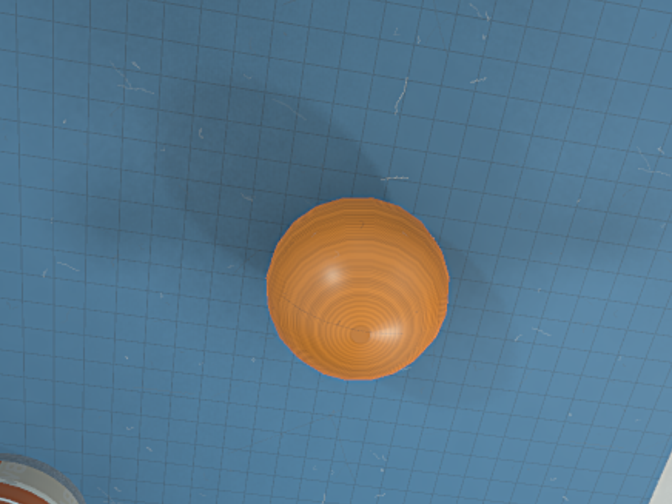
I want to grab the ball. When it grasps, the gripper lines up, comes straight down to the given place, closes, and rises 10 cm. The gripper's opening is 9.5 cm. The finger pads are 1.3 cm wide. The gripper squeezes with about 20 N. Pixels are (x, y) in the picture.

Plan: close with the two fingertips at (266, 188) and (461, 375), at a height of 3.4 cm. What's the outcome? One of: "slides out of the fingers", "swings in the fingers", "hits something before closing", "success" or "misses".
success
